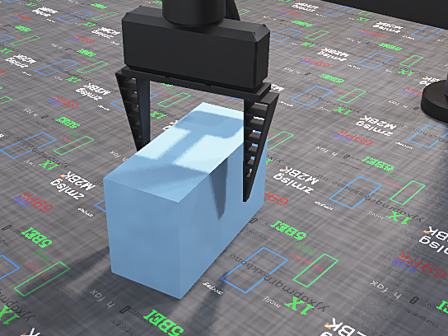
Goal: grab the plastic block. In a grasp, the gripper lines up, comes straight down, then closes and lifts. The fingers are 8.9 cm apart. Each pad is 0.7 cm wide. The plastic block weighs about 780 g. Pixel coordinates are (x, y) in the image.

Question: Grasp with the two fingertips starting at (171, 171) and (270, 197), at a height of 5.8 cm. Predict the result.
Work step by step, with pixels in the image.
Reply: Way in: a finger hits the plastic block at (168, 141).
Answer: A finger hits the plastic block on the way in.
